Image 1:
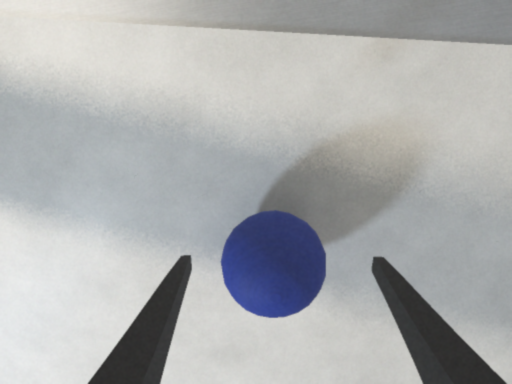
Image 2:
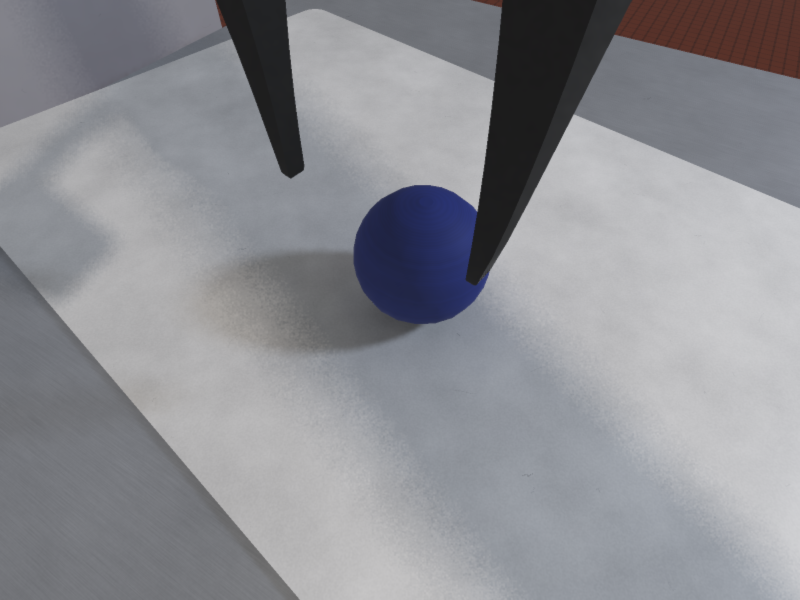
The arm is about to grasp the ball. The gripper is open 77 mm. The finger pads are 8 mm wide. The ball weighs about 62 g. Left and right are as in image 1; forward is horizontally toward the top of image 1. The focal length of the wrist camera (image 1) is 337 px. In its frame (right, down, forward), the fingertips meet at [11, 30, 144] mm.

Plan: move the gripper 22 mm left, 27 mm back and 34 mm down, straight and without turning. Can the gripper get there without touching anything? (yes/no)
no

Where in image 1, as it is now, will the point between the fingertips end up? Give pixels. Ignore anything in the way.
[236, 267]

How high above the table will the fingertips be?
32 mm
